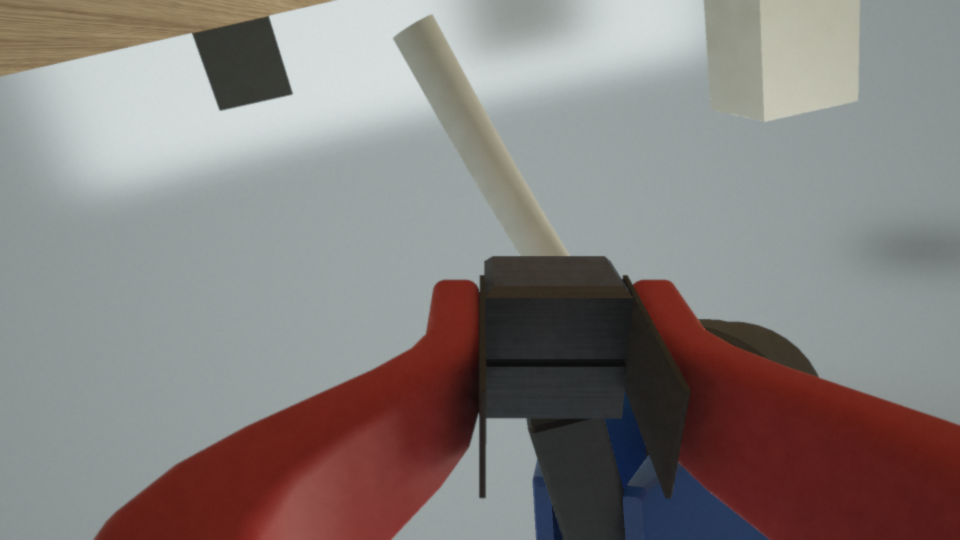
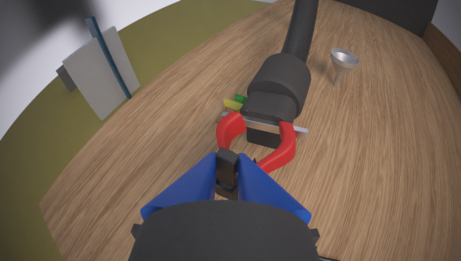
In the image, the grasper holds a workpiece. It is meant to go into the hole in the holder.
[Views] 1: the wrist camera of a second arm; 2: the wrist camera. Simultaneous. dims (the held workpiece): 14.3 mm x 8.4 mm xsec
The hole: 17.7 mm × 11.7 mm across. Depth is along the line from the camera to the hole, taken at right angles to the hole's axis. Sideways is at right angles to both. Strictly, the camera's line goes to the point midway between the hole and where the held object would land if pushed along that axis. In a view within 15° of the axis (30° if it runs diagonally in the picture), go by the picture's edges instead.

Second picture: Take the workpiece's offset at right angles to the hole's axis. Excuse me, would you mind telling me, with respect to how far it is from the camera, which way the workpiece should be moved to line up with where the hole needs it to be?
Farther from the camera
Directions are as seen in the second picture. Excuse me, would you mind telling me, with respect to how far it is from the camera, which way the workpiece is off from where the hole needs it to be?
Too near the camera
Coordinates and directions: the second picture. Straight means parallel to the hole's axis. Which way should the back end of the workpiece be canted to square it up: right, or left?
It should be canted left.
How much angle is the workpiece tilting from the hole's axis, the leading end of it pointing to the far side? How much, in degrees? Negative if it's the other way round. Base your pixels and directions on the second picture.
13
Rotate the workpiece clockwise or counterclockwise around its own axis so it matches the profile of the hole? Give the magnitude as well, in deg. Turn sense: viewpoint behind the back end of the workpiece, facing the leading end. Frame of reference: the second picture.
0°
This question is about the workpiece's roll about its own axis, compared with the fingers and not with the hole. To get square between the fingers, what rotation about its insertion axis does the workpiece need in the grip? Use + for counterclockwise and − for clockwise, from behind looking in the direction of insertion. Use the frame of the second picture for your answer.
28°
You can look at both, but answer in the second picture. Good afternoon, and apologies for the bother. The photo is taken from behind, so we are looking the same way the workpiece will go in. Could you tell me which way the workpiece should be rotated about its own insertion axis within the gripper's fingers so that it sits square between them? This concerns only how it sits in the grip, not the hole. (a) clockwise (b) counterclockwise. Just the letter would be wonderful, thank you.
b
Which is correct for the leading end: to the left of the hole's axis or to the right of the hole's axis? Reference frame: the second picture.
right
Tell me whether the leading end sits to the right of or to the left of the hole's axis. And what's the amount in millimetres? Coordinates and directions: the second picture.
right, 1.1 mm
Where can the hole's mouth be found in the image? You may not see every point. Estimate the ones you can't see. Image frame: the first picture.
(547, 390)
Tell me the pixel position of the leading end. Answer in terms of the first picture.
(561, 408)
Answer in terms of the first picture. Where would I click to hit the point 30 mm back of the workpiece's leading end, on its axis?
(597, 530)
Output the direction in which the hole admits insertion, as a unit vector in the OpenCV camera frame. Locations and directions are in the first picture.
[0.00, -0.94, -0.35]
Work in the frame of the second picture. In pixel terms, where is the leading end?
(226, 179)
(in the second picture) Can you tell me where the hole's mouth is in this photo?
(225, 180)
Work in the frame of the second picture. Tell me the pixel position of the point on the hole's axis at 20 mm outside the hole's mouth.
(218, 168)
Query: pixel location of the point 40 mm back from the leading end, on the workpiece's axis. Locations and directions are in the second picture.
(227, 157)
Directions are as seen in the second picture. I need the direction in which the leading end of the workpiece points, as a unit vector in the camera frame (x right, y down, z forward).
[-0.03, 0.60, 0.80]
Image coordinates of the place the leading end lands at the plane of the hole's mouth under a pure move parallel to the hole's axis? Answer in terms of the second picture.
(227, 182)
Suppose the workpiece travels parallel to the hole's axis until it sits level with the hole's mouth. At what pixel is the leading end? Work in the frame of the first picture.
(563, 388)
